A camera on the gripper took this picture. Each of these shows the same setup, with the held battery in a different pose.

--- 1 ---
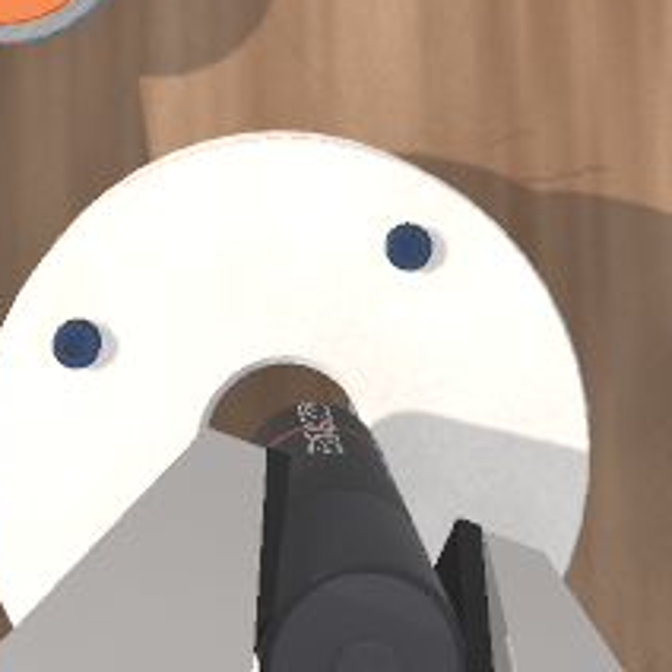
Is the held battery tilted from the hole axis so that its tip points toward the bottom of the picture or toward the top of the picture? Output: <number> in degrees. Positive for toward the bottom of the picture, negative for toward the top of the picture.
0

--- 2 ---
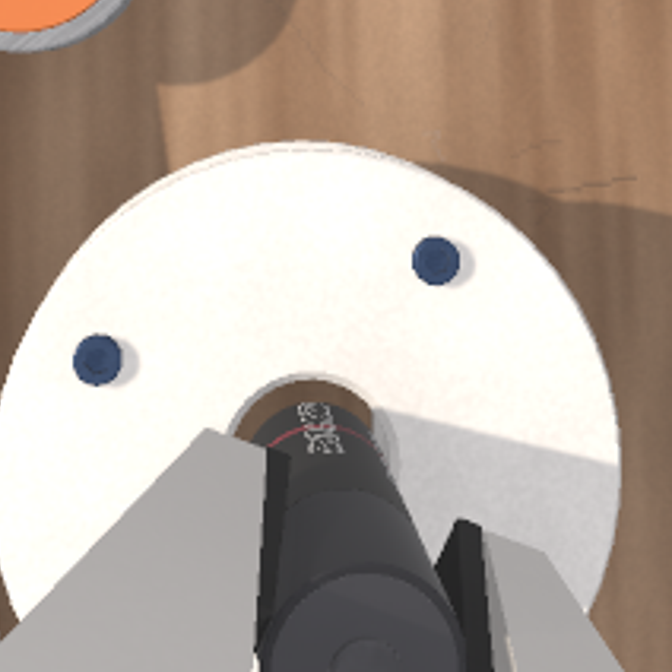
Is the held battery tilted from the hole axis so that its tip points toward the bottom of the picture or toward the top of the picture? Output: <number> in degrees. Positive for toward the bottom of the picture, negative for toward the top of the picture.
0

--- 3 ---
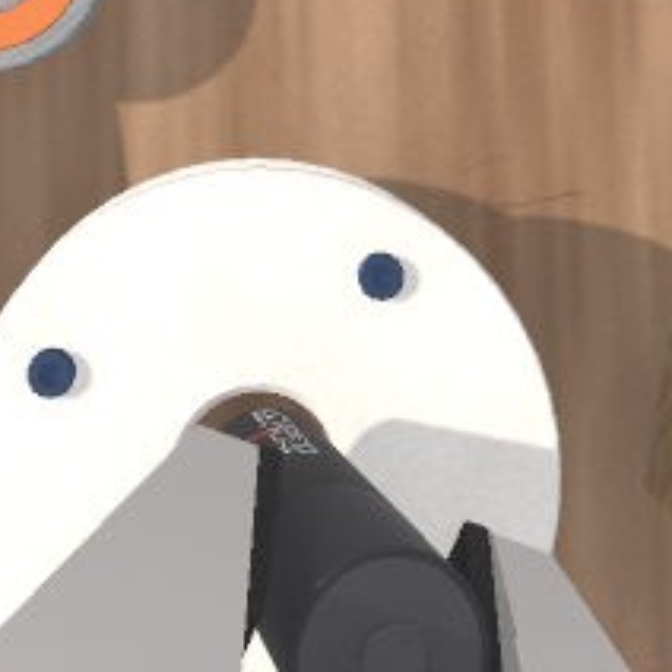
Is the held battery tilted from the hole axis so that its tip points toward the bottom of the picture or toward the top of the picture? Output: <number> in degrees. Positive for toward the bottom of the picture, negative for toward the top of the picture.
+2
